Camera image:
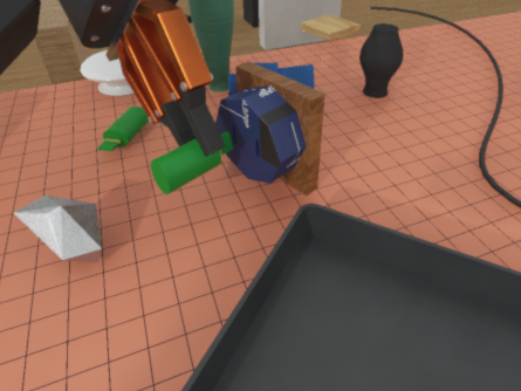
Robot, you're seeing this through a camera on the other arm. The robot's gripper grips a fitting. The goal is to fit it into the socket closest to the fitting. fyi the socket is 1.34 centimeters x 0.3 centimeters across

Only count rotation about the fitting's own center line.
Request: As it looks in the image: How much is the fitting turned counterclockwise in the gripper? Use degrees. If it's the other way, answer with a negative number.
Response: -25.3
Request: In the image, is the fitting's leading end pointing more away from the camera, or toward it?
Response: away
